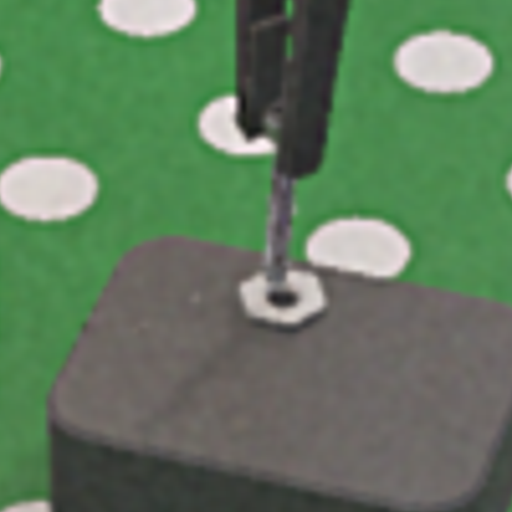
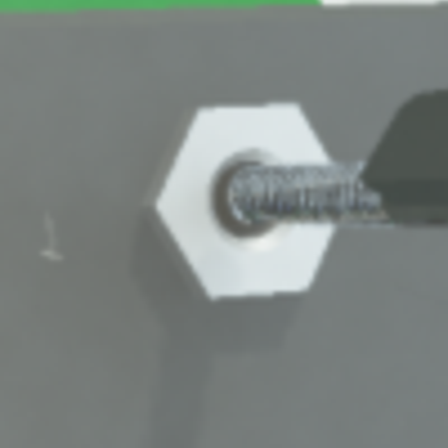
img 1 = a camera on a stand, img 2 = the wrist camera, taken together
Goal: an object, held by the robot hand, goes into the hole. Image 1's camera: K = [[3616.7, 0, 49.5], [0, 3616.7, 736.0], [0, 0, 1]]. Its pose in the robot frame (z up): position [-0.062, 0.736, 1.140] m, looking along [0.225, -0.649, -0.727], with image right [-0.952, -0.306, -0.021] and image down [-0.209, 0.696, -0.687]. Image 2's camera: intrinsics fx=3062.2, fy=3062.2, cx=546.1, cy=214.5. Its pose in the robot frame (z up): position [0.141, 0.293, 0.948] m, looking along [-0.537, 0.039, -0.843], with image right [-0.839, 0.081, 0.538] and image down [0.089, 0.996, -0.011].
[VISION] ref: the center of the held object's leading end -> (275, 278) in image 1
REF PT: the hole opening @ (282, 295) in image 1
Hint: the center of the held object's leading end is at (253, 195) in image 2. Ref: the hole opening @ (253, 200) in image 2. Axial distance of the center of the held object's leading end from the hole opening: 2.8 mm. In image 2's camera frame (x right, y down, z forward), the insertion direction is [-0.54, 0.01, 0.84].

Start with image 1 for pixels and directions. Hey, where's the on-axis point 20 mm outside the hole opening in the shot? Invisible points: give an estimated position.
(286, 196)

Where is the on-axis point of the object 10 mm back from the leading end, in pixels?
(279, 230)

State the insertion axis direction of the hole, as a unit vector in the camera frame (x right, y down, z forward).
[0.02, 0.69, 0.73]

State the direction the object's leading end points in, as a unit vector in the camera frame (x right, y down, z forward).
[-0.02, 0.67, 0.75]

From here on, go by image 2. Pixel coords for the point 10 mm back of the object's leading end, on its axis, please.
(332, 194)

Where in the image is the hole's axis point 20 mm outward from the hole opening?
(403, 195)

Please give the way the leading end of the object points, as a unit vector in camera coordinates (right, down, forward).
[-0.58, 0.00, 0.82]

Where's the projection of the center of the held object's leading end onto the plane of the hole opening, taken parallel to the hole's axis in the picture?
(233, 195)

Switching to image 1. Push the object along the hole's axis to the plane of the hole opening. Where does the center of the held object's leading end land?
(274, 291)

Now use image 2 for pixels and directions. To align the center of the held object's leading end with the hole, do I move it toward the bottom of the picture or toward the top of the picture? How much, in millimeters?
0.3 mm down

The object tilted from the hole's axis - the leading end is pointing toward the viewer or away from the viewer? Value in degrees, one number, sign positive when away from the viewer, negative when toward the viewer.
-2.7

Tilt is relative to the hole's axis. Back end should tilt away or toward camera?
toward

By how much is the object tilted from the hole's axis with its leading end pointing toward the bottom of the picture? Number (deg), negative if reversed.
-0.7

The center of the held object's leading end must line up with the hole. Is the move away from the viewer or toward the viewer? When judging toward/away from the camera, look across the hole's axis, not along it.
Away
